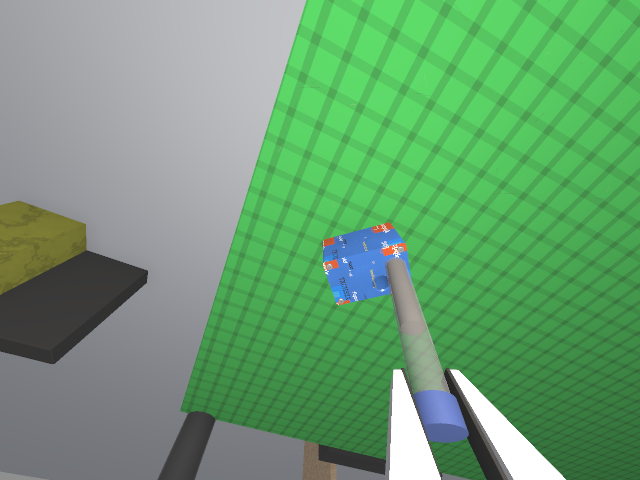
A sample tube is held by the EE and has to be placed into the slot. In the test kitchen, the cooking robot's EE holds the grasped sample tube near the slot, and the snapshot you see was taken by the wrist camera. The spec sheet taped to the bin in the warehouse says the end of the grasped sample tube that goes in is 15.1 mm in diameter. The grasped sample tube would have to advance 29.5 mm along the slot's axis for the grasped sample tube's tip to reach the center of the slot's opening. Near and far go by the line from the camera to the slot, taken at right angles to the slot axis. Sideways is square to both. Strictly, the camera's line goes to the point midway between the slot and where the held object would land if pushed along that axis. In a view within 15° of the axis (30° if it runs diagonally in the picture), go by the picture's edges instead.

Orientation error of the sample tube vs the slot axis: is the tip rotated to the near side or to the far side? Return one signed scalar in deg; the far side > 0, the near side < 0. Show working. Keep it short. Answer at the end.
Tip at x=394, y=264
50 mm back along its center line: x=410, y=320
If it were straight, that would be at x=421, y=314
The difference has a component of 2.8 px to the far side
At about 1.28 px/mm, that's 2.8 / 1.28 = 2.2 mm
Its back end leans asin(2.2 / 50) = 3° that way, so its tip points to the near side
=> -3

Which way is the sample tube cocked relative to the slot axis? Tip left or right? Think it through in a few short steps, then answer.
Tip at x=394, y=264
50 mm back along its center line: x=410, y=320
If it were straight, that would be at x=421, y=314
The difference has a component of 12.9 px left
At about 1.85 px/mm, that's 12.9 / 1.85 = 7.0 mm
Its back end leans asin(7.0 / 50) = 8° that way, so its tip points right
=> Right

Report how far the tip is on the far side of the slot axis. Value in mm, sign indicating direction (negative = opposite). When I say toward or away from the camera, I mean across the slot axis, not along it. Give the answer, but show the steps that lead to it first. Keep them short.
Tip at x=394, y=264, slot at x=381, y=283
Gap along the axis ≈ 29.5 mm
Pushed straight in, it lands at x=384, y=245
Its miss has a component of 34.4 px to the near side
Scale that way ≈ 0.89 px/mm
Offset = 34.4 / 0.89 = 38.7 mm
=> -38.7
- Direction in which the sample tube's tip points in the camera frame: [0.12, -0.53, 0.84]
